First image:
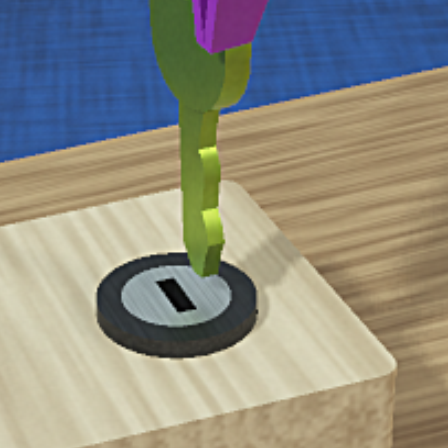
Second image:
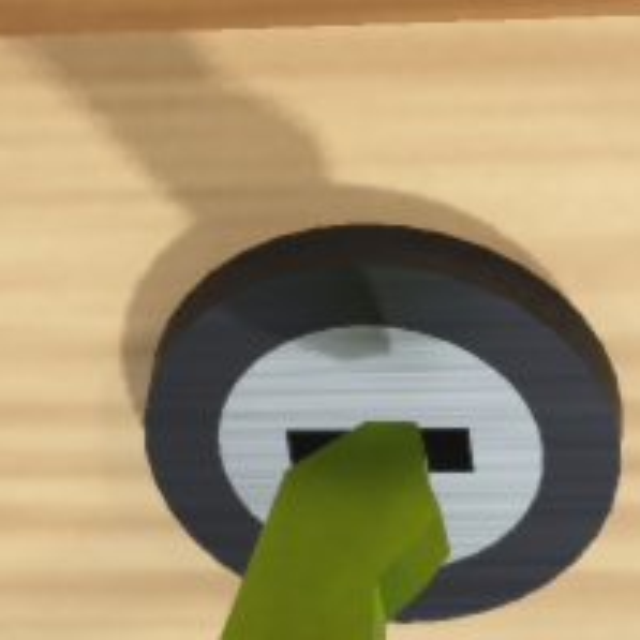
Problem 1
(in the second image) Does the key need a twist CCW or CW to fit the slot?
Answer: It needs a 5.2° twist CW.

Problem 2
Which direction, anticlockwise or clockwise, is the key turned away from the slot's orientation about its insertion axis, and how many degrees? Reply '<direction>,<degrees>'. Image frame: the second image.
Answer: anticlockwise,5.2

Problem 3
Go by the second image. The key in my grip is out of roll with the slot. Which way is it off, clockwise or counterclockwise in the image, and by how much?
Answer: Counterclockwise, by 5.2°.

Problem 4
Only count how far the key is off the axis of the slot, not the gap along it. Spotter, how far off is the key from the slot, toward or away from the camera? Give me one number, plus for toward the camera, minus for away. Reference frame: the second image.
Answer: +3 mm

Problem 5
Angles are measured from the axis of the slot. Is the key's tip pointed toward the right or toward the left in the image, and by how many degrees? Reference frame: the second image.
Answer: Toward the right, 9.1°

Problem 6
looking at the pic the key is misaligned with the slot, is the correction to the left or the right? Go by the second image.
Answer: to the left
